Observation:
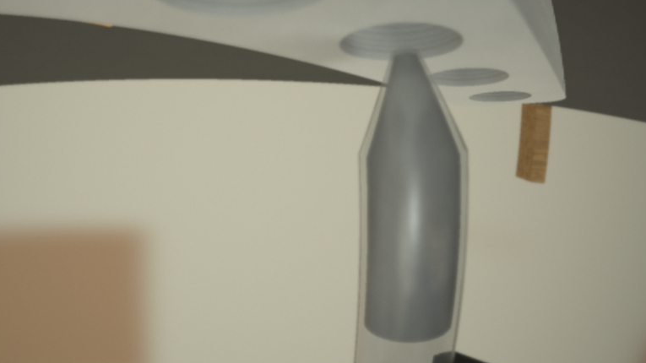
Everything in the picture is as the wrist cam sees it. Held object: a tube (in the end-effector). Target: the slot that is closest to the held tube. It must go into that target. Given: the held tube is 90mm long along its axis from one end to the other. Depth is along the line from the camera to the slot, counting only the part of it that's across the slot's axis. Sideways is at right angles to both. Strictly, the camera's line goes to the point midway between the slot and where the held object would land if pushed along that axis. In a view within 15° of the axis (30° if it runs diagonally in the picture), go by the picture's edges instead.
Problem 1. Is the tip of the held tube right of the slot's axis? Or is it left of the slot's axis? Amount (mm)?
Right, 0.5 mm
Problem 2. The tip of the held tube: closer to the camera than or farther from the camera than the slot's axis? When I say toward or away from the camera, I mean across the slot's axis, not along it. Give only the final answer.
Closer
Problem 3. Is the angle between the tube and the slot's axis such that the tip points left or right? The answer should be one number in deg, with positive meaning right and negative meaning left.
-2.1
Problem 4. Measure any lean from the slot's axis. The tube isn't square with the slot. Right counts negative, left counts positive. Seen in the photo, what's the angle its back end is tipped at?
-2.1°
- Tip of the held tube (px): (404, 51)
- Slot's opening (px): (401, 44)
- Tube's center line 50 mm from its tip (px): (407, 323)
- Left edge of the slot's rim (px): (340, 48)
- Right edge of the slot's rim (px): (462, 42)
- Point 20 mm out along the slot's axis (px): (406, 153)
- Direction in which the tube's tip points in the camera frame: [-0.04, -1.00, 0.00]
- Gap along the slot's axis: 1.7 mm
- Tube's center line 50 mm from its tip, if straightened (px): (398, 324)
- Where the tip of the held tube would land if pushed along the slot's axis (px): (404, 42)
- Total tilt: 2.2°
